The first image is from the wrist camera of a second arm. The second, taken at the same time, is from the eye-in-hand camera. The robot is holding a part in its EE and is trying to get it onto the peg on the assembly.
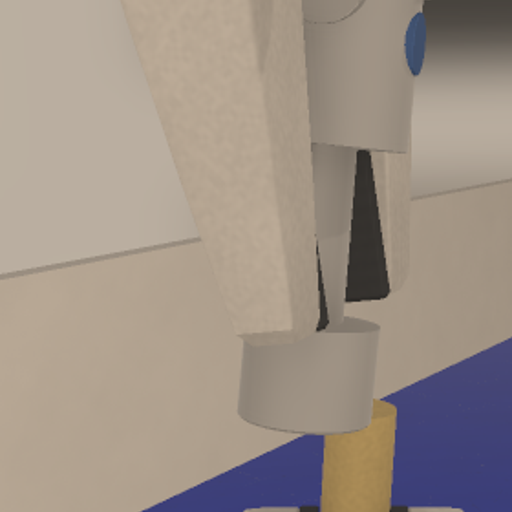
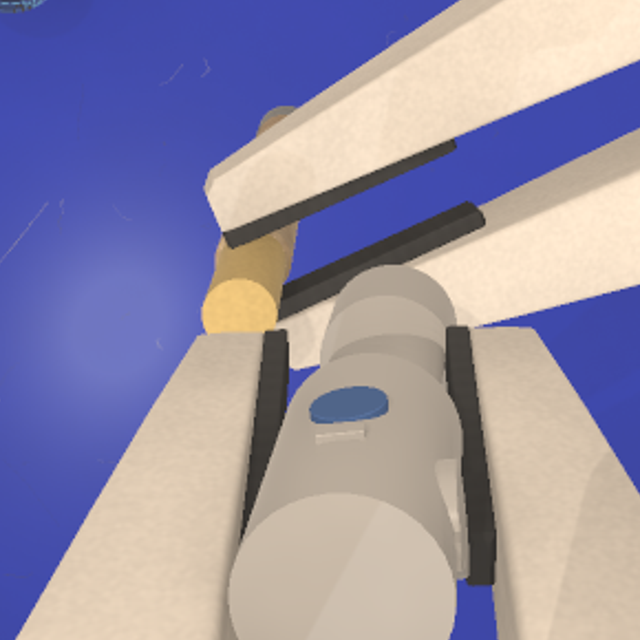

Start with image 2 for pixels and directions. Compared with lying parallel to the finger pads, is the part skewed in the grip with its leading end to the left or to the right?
Right
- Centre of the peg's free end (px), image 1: (361, 407)
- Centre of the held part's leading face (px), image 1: (304, 418)
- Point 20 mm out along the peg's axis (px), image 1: (371, 243)
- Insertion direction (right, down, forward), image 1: [-0.07, 0.98, 0.16]
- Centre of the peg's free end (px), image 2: (239, 314)
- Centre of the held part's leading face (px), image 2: (393, 324)
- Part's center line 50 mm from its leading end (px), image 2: (348, 566)
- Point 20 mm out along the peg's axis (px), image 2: (220, 387)
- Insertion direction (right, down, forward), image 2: [-0.06, -0.15, 0.99]
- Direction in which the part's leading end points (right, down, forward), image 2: [0.03, -0.15, 0.99]
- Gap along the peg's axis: 3.5 mm
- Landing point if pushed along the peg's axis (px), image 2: (393, 313)
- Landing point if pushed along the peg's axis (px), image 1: (302, 450)

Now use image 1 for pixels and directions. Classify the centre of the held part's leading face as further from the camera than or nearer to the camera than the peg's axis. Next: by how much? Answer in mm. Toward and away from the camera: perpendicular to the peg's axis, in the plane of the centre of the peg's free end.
Nearer, 16.2 mm

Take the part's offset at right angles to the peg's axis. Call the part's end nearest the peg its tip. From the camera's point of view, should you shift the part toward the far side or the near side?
The far side

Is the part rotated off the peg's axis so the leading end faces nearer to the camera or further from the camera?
Nearer

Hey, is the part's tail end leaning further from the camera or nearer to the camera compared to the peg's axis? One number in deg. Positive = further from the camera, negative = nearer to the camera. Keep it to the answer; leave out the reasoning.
5
